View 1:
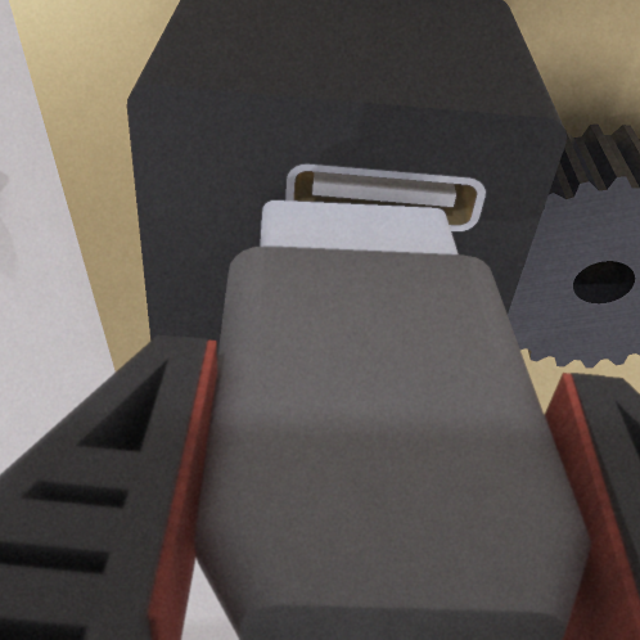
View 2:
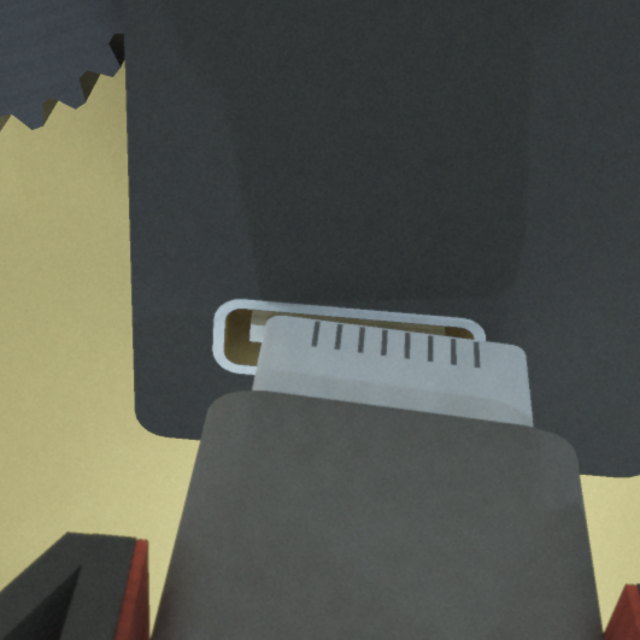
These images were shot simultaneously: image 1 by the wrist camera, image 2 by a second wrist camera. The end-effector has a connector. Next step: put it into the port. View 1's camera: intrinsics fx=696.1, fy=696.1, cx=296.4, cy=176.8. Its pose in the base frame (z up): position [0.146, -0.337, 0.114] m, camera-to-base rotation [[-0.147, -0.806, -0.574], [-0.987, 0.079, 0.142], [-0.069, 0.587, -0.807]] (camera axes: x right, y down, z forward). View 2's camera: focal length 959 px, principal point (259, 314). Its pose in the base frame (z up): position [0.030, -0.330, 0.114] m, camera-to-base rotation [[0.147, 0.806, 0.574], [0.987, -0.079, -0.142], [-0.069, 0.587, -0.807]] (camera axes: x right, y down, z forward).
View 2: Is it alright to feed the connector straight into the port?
Not yet. Tilt the connector's back end 4 deg right and 4 deg towards the camera, pivoting on its tip. Shift the connector 4.2 mm left and 1.5 mm away from the camera. Then slide it straight in.
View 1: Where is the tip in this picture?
(353, 224)
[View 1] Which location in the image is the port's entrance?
(383, 198)
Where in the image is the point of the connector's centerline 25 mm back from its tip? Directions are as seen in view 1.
(370, 368)
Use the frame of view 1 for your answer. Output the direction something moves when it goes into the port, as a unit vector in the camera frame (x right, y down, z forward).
[0.07, -0.59, 0.81]
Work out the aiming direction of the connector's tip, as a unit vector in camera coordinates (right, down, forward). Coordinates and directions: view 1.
[0.00, -0.53, 0.85]
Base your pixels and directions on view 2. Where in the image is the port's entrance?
(347, 346)
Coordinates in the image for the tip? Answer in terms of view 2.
(391, 355)
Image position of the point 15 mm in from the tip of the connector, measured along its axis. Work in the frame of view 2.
(385, 477)
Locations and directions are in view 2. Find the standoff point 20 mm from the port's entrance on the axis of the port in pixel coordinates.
(348, 496)
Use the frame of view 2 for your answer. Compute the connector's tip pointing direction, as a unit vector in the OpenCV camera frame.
[0.14, -0.64, 0.76]
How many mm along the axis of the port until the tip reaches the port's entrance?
3.5 mm
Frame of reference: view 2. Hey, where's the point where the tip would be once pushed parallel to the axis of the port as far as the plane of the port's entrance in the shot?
(389, 333)
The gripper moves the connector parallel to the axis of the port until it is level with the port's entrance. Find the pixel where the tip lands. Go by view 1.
(353, 208)
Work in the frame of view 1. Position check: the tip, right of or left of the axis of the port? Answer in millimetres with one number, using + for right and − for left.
-4.2
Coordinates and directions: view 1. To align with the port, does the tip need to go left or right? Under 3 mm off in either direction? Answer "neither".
right
